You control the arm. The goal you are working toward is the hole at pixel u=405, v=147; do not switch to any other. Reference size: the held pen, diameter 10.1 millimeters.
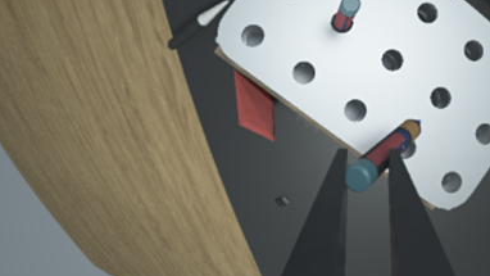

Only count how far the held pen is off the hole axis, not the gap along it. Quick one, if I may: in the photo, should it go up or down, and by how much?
Down, 17 mm

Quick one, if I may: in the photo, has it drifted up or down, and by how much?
Up, 17 mm

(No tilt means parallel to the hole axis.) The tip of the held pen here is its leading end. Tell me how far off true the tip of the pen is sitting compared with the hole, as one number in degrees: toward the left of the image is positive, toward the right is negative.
-30°

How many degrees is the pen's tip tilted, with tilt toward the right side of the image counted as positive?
30°

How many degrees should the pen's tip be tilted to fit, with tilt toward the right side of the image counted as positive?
-30°

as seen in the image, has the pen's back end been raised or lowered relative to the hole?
it's been lowered.
